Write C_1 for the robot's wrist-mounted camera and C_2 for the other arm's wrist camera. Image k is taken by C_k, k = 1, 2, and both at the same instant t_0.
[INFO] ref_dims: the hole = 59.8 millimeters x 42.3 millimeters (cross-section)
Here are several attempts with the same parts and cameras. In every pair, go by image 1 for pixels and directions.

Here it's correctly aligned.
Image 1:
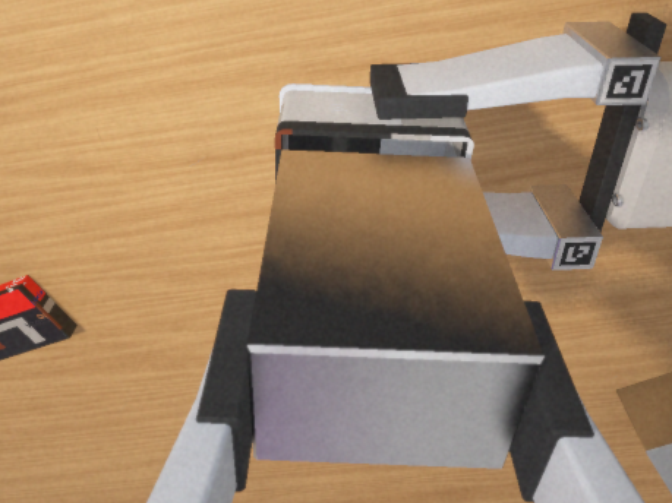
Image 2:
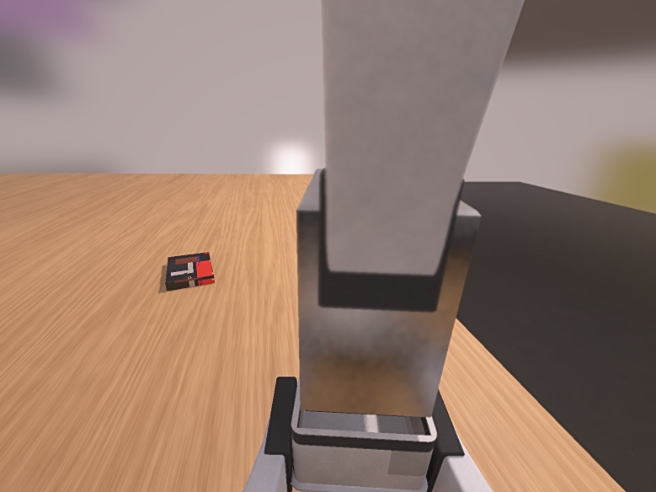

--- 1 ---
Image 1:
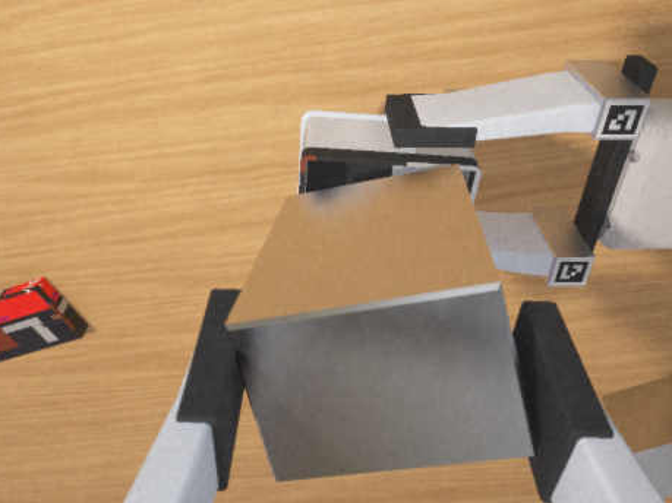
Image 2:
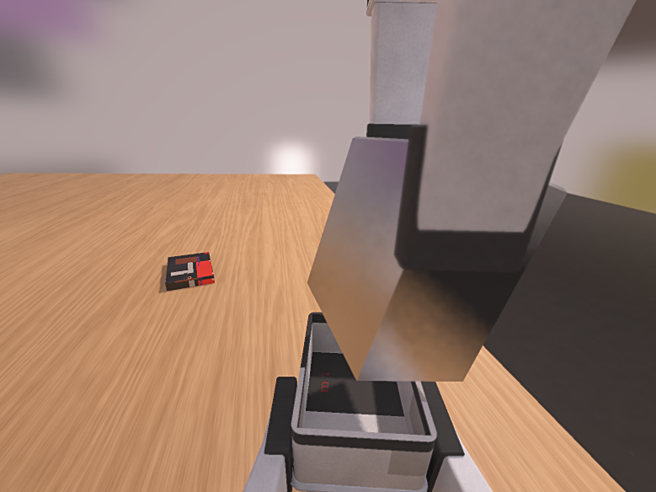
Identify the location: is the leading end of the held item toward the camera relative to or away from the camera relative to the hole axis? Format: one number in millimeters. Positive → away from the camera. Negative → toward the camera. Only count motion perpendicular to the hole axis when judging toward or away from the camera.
-4.7
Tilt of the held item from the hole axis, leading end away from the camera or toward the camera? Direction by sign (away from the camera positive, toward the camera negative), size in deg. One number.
17
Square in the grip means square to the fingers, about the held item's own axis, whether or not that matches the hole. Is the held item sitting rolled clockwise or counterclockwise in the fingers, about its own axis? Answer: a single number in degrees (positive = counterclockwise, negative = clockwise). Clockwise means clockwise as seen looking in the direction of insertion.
17
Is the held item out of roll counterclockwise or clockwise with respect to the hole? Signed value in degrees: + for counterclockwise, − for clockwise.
19
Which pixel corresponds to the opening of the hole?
[384, 211]

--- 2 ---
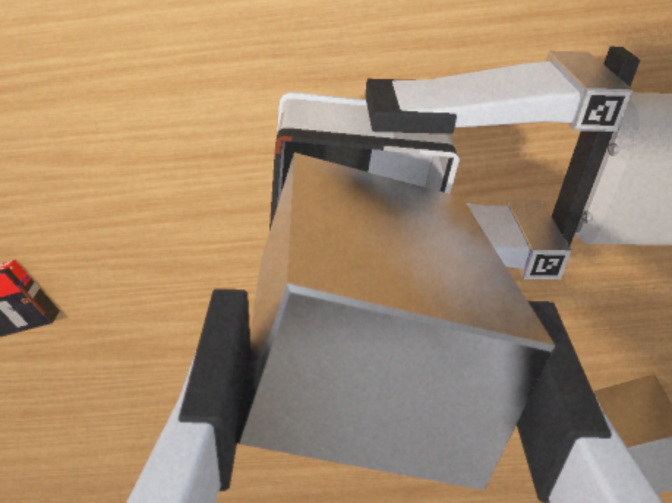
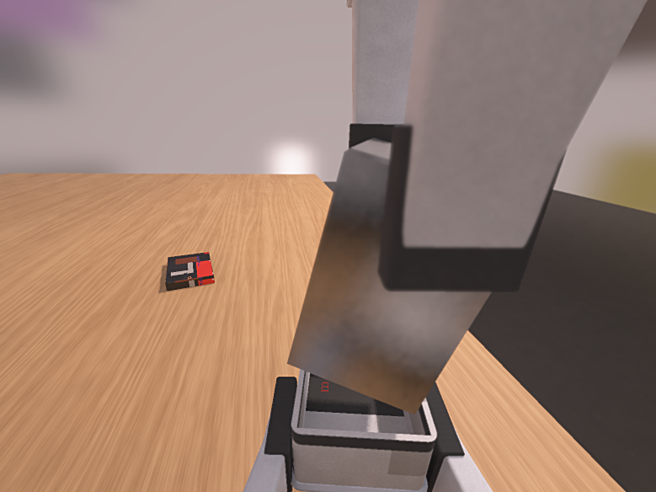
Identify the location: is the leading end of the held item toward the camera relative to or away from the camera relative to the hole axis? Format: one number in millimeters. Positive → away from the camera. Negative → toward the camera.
-0.1
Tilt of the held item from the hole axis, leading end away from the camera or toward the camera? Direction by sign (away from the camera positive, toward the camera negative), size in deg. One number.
13
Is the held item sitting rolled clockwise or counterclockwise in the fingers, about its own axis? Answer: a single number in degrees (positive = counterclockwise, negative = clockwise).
-15
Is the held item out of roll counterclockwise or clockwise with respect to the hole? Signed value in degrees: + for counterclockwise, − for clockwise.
-11
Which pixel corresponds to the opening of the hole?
[360, 196]

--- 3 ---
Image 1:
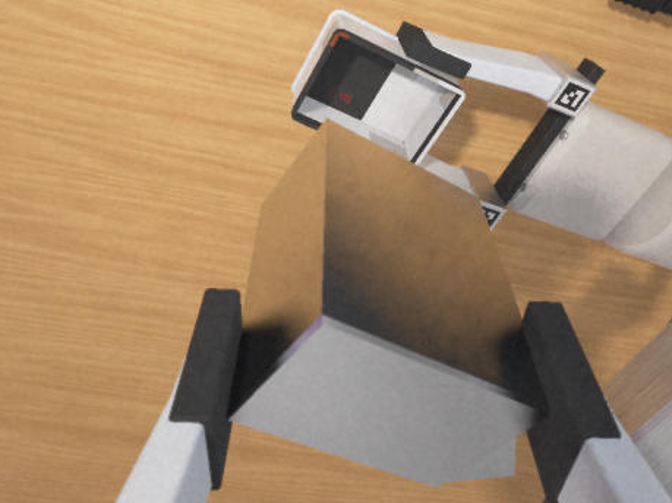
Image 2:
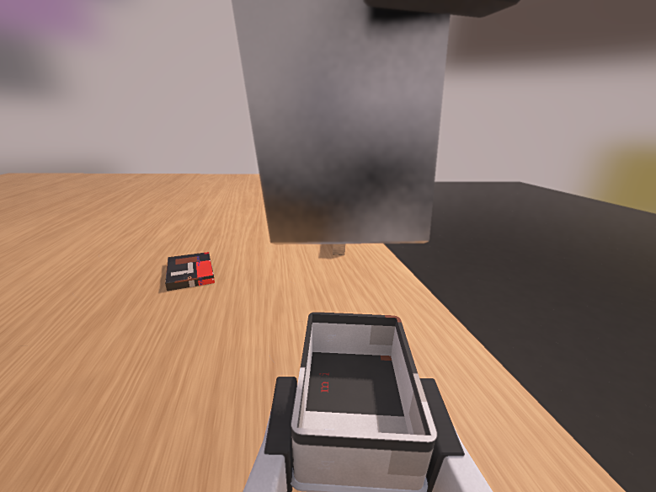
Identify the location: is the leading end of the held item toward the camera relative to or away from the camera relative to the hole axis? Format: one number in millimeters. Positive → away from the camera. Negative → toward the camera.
0.8
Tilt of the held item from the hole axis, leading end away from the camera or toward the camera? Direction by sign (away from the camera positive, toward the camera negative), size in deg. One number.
-5
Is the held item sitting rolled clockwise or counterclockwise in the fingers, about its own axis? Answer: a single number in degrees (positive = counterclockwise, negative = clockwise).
-30
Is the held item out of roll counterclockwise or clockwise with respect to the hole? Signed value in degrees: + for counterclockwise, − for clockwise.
-5
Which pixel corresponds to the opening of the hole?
[377, 106]
